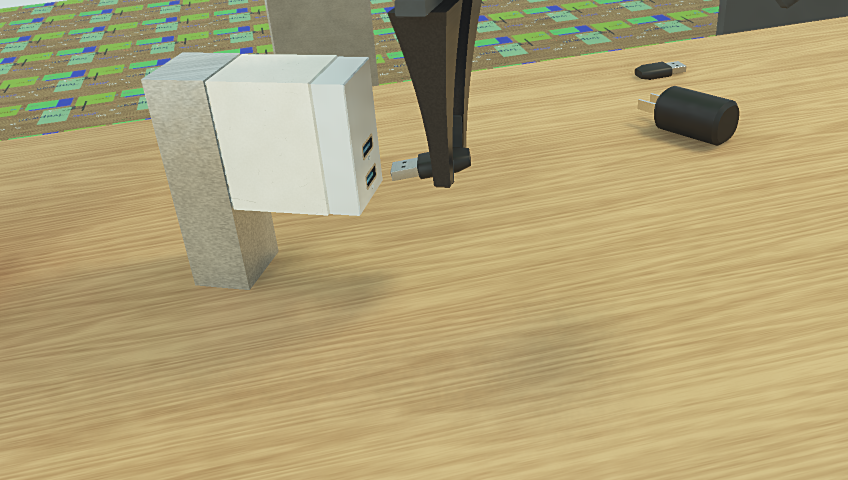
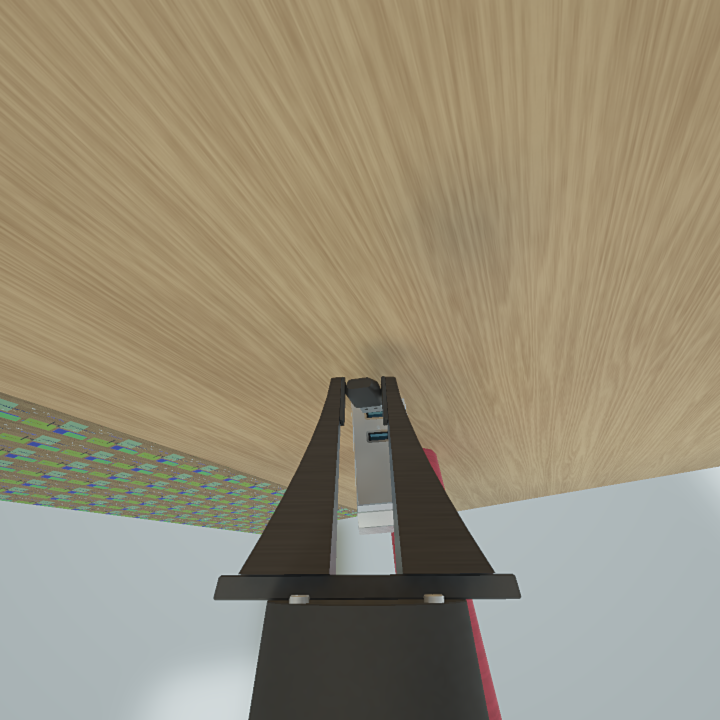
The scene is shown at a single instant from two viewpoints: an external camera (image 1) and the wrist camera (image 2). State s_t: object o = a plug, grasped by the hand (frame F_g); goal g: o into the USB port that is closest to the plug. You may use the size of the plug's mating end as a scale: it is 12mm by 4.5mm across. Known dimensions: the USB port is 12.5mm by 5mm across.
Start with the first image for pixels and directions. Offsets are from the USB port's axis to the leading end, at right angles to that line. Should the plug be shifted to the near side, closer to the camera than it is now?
Yes
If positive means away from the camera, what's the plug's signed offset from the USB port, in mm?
+1.6 mm
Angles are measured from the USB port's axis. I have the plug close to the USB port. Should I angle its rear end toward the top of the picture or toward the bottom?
Bottom
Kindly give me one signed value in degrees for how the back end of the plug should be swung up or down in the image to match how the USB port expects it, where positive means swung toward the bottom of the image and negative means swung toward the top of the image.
+13°
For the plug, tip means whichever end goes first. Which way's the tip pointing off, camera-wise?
Toward the camera.
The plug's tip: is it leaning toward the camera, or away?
toward
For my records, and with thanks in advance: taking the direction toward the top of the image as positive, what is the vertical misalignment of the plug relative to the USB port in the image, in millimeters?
+2.4 mm
